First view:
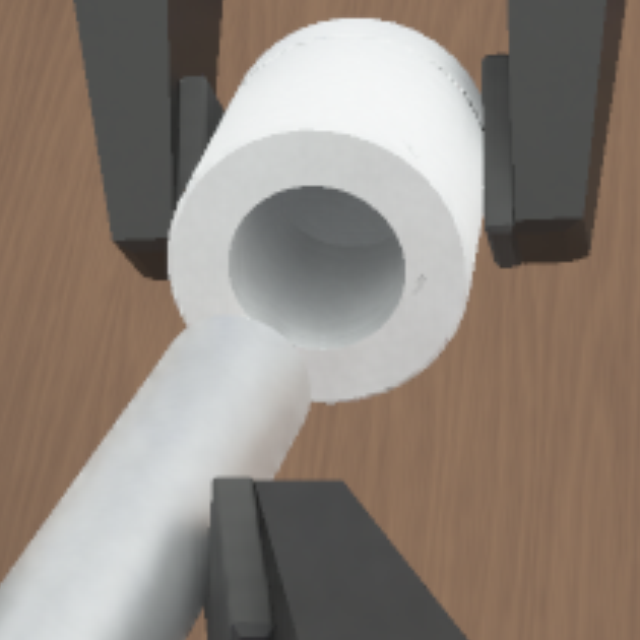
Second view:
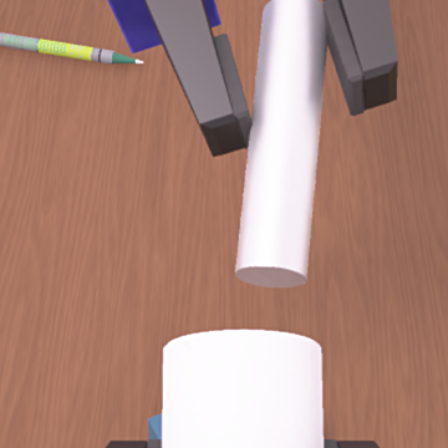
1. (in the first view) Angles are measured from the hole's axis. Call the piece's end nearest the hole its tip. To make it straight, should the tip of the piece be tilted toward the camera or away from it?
The tip should be tilted 2° away from the camera.

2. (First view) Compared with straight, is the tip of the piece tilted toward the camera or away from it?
The tip is tilted 2° toward the camera.

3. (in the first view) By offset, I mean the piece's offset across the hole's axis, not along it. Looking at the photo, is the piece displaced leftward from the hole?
Yes

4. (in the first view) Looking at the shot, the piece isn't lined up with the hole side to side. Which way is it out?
Left

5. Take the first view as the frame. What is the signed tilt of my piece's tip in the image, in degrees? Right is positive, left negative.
6°

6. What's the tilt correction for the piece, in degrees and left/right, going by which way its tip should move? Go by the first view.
6° left

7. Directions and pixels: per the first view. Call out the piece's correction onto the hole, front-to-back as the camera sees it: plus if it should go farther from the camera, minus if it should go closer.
-5.0 mm

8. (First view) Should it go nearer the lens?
Yes
